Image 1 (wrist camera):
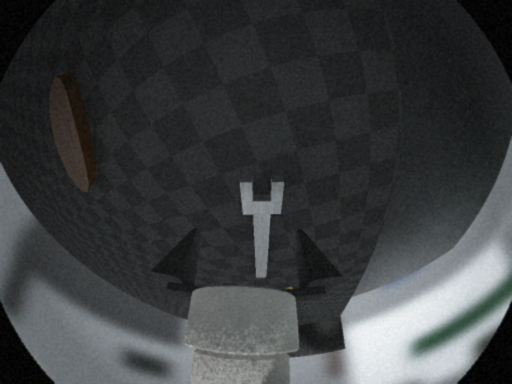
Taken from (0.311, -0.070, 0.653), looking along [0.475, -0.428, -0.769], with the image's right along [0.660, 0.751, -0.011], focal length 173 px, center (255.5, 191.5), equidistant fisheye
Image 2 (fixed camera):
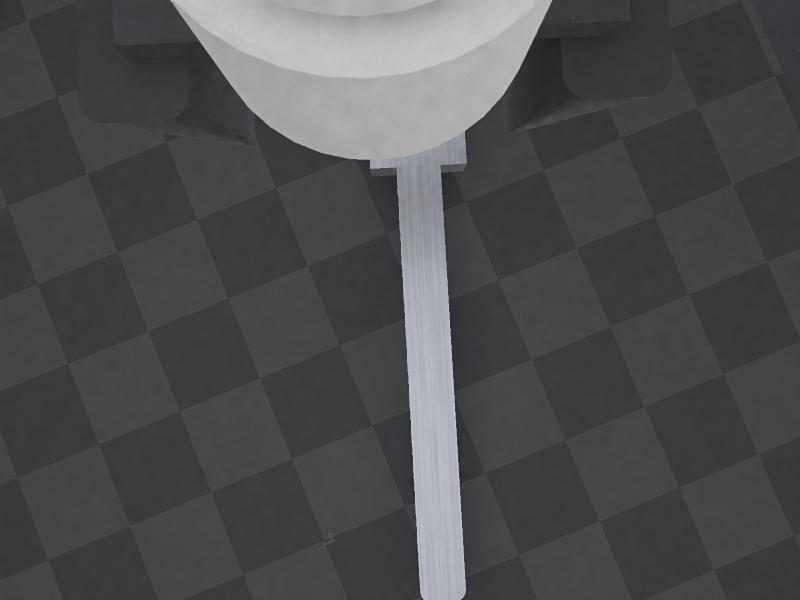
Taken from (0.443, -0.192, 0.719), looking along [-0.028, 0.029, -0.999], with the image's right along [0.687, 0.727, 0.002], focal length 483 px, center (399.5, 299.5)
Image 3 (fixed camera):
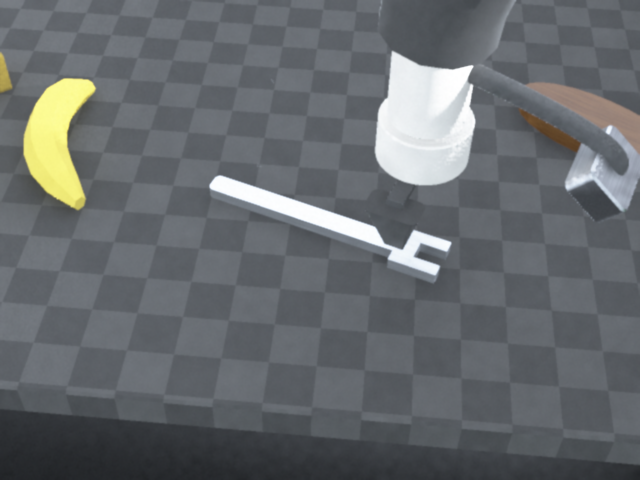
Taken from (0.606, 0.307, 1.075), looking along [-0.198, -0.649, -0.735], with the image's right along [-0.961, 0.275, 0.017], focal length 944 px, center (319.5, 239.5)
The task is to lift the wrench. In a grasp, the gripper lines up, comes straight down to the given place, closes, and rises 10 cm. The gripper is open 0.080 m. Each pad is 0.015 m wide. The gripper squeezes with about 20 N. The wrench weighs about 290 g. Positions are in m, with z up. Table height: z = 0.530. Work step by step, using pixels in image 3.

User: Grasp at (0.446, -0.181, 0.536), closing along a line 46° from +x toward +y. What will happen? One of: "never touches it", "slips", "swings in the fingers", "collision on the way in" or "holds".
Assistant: Open fingertips: (310, 258) and (356, 193)
Their height above the table: 0.006 m
Way in: clear.
The fingers overlap it by 0.004 m from their tips.
Width at the pads: 0.016 m
Once gripped, the pads press on it head-on.
Weight: about 290 g
Center of mass: (334, 226), 0.001 m horizontally from the middle of where it's gripped
The pads can hold that.
Answer: holds
